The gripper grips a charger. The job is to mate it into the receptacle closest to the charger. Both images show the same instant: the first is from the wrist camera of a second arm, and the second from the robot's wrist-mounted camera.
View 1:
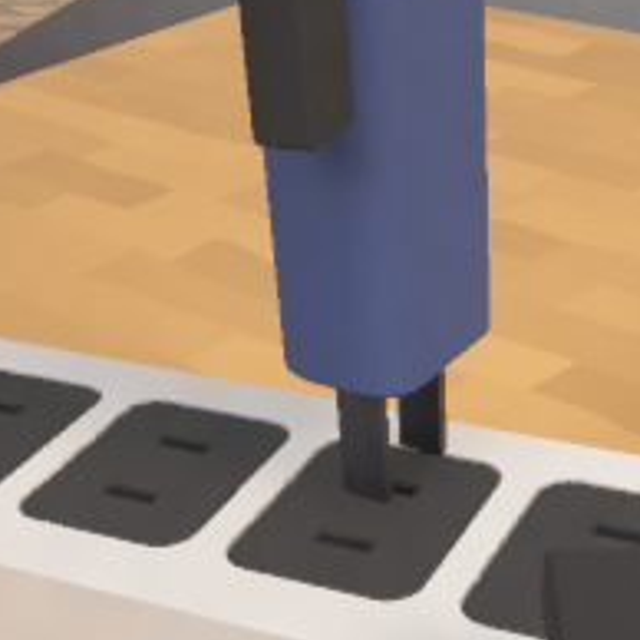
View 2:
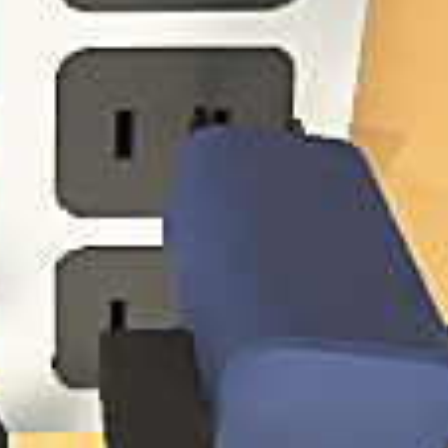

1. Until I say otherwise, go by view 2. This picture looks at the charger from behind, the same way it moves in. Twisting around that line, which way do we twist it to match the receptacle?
Counterclockwise.
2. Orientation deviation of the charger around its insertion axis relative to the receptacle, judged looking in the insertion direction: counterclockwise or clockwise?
clockwise
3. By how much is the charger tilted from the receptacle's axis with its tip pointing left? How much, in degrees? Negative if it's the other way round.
0.0
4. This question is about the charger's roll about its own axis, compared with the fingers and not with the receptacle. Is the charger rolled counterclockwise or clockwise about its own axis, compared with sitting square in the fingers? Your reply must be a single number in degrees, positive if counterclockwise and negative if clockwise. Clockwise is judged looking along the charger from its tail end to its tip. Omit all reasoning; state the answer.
-8.0
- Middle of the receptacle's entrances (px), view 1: (367, 512)
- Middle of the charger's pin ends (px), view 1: (396, 472)
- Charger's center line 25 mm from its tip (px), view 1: (385, 289)
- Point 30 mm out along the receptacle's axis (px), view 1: (350, 283)
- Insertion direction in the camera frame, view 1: [0.06, 0.83, 0.55]
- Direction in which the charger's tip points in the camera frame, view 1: [0.06, 0.83, 0.55]
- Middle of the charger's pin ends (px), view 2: (241, 132)
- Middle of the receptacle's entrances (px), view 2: (172, 134)
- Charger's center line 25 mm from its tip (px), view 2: (272, 227)
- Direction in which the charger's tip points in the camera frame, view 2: [0.00, -0.55, 0.83]
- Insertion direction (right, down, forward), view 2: [0.00, -0.55, 0.83]
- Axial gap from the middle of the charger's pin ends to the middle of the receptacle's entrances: 0.000 m
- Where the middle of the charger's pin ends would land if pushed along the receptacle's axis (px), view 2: (241, 131)
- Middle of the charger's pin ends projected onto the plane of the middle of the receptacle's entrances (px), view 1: (396, 473)
